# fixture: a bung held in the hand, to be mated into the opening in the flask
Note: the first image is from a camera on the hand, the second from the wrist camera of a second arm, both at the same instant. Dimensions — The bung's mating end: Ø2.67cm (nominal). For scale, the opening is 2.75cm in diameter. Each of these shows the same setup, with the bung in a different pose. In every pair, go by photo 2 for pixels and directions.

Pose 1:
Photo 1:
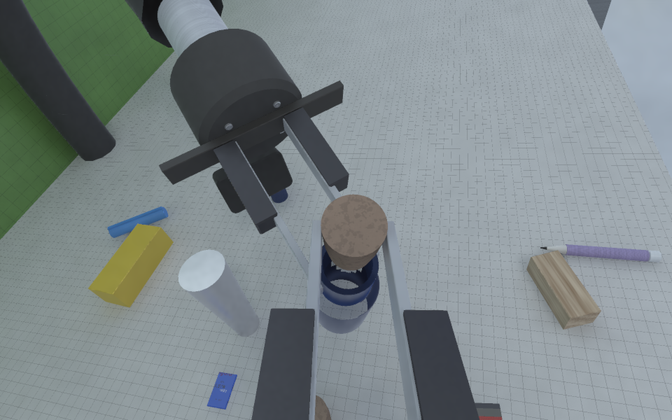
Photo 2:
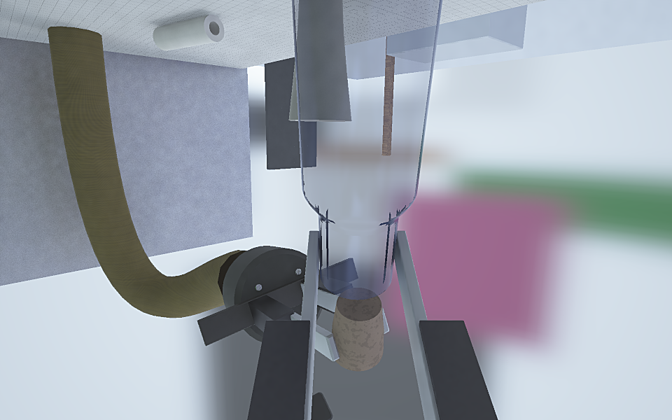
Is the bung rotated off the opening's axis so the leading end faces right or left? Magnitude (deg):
0°
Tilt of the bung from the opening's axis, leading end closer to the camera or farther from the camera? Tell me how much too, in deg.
0°
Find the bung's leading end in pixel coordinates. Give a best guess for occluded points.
(359,303)
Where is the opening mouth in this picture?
(356,273)
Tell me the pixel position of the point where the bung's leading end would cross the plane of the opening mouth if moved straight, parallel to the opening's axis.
(360,276)

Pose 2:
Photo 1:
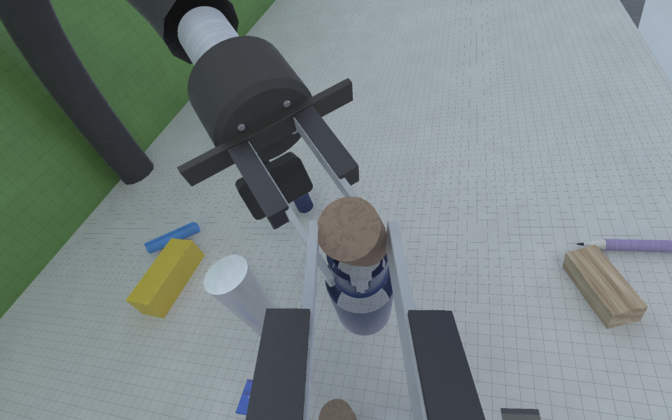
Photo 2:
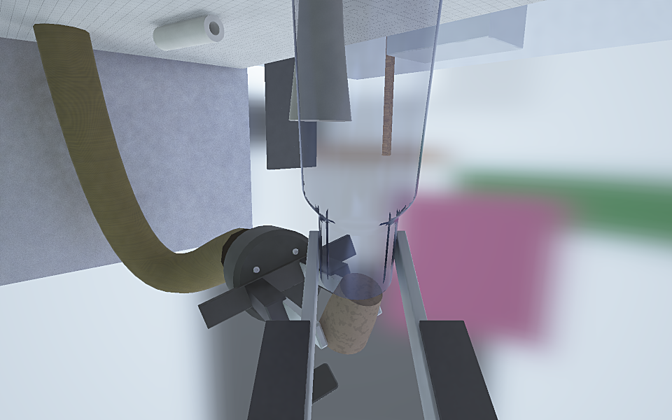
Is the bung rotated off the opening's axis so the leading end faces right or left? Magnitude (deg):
right, 16°
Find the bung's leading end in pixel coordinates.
(361,288)
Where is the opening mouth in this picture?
(356,273)
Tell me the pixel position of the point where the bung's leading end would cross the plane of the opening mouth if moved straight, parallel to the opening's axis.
(362,268)

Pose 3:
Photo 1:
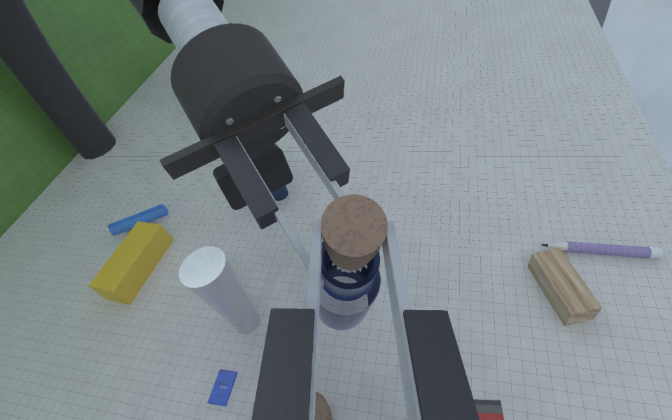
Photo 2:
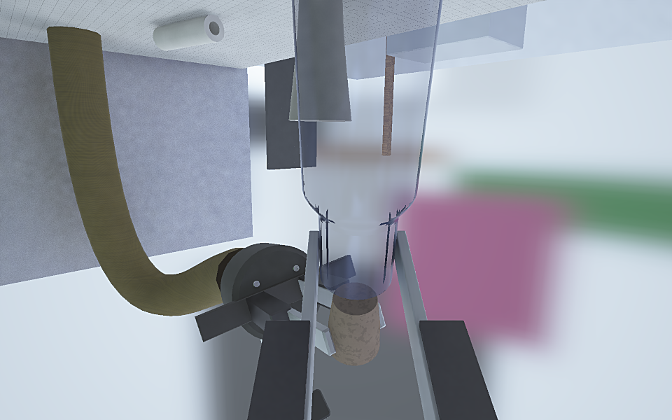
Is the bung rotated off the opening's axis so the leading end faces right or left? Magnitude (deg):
0°
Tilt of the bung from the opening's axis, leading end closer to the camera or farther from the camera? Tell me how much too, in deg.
0°
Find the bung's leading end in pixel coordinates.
(355,298)
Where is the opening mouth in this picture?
(356,273)
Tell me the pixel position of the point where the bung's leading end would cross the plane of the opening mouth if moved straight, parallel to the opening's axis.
(356,273)

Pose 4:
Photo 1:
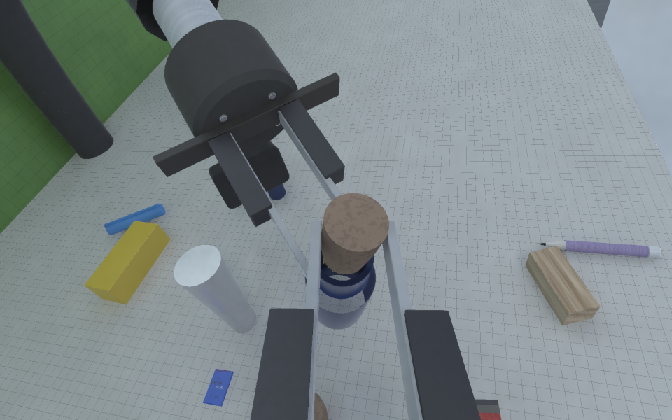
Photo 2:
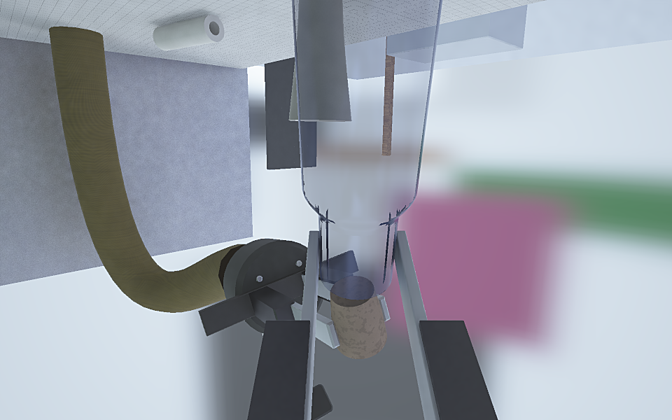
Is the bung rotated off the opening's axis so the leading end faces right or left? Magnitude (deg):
left, 10°
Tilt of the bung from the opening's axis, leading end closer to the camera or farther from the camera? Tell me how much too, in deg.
farther, 2°
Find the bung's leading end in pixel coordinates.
(351,290)
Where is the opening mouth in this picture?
(356,273)
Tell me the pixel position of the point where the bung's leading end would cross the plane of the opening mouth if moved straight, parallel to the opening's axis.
(352,269)

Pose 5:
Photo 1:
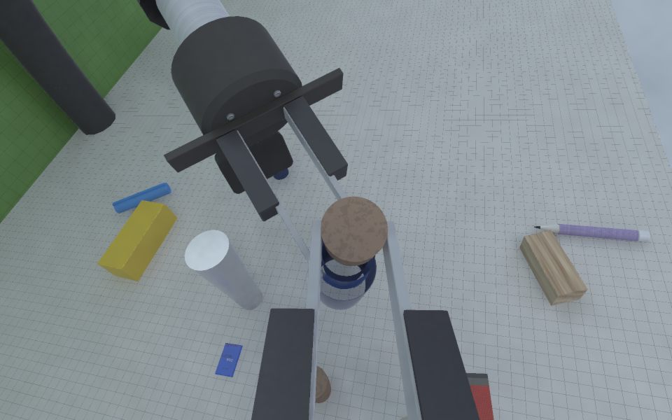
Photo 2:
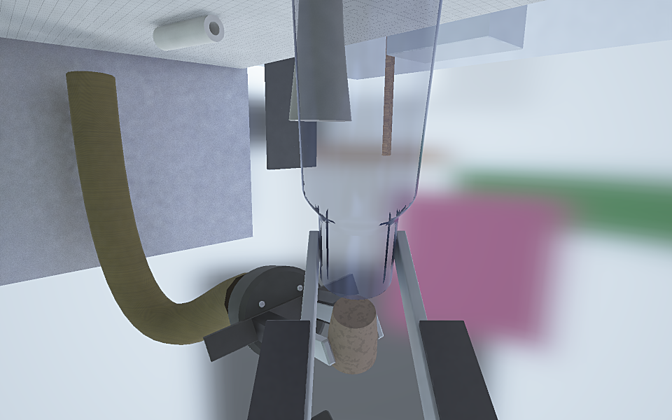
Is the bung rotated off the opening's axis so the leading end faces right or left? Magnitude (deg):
right, 1°
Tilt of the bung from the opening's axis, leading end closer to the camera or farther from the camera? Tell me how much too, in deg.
closer, 2°
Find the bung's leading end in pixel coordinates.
(354,310)
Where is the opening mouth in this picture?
(356,273)
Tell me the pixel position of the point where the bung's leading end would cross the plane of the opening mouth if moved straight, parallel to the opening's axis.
(355,270)

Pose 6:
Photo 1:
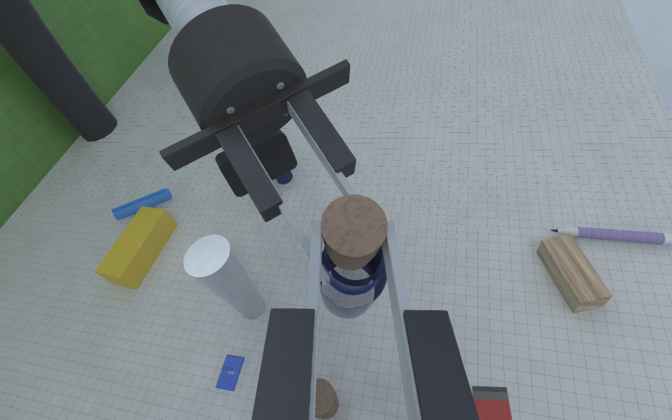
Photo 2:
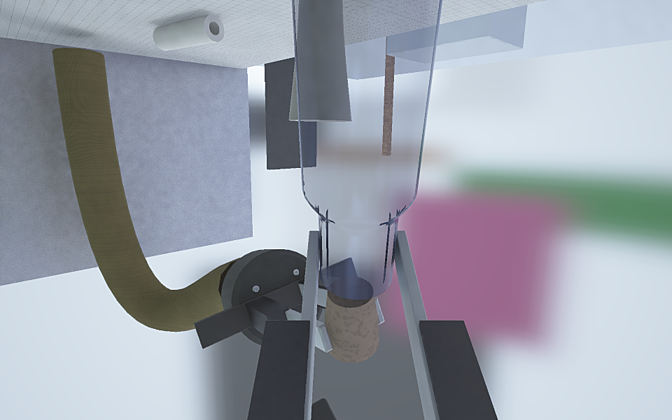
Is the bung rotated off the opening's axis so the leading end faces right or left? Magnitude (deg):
left, 3°
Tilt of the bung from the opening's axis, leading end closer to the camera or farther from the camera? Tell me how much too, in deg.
farther, 2°
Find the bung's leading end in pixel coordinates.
(350,291)
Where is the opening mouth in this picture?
(356,273)
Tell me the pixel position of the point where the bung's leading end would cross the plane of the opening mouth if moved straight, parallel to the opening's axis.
(350,276)
